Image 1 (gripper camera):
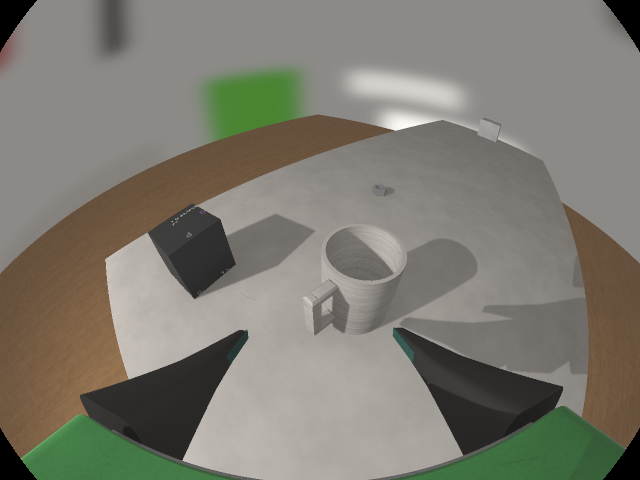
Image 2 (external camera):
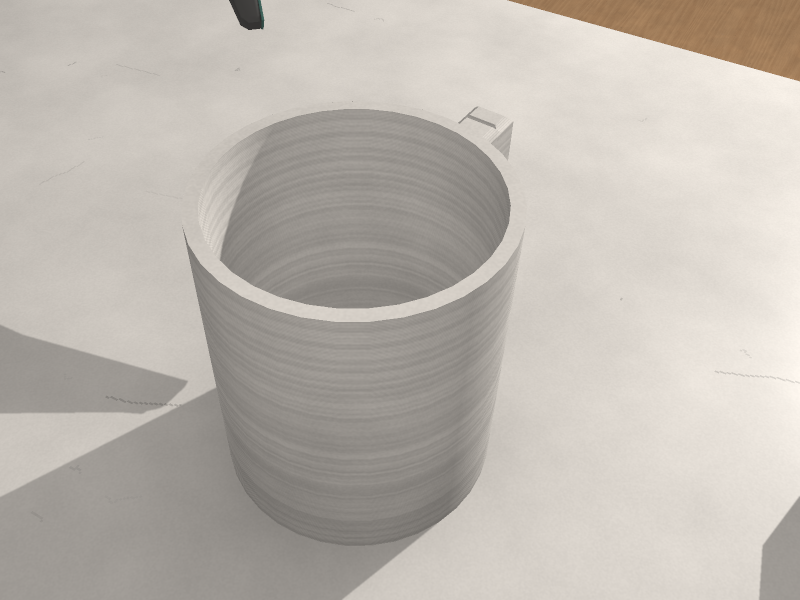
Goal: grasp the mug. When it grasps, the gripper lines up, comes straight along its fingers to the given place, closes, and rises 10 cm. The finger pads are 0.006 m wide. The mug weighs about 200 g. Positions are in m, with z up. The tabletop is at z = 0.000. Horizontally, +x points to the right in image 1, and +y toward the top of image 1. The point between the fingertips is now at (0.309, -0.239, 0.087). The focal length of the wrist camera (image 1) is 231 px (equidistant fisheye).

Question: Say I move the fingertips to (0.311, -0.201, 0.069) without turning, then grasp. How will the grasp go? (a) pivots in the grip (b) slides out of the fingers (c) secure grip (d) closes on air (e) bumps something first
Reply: b
